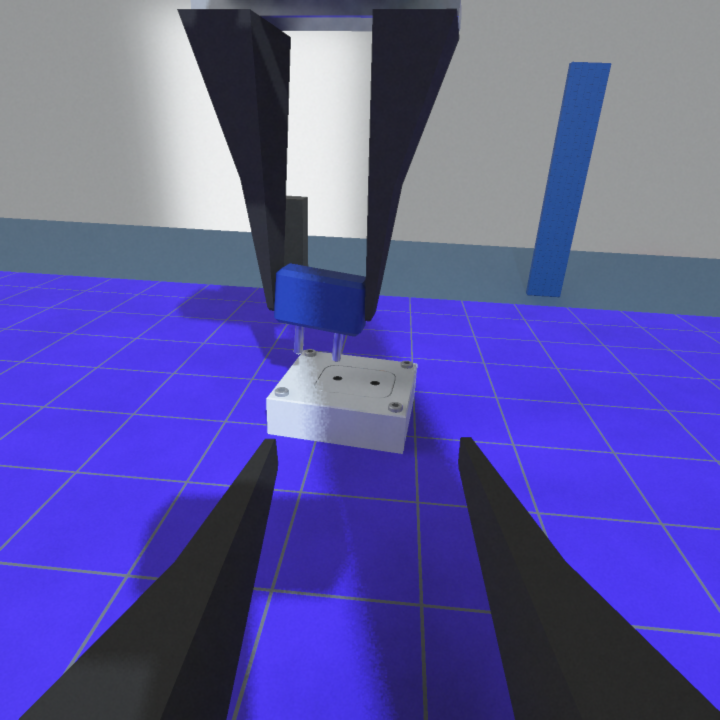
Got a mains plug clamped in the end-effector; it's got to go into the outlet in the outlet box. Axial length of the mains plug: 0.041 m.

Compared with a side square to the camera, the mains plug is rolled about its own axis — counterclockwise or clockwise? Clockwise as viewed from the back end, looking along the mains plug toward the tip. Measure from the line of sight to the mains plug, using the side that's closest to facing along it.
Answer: clockwise
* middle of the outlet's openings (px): (356, 380)
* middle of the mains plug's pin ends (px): (316, 356)
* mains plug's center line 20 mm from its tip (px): (320, 317)
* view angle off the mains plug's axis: 65°
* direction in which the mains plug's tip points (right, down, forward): [-0.12, 0.90, 0.41]
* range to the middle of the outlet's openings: 24.1 cm
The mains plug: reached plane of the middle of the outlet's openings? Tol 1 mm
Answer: no
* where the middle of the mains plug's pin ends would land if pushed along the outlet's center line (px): (316, 380)
